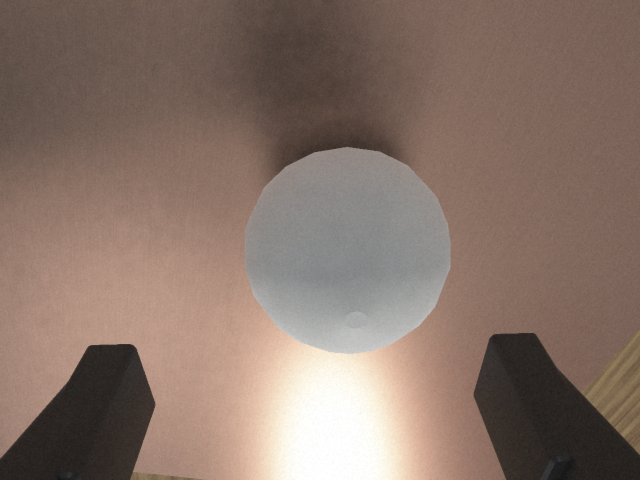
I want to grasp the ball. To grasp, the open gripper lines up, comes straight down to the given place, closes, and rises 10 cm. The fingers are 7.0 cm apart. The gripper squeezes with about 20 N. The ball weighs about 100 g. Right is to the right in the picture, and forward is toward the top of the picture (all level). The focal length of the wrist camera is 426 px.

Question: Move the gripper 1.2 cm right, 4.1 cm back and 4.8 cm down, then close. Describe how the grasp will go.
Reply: It slips out as the fingers close.
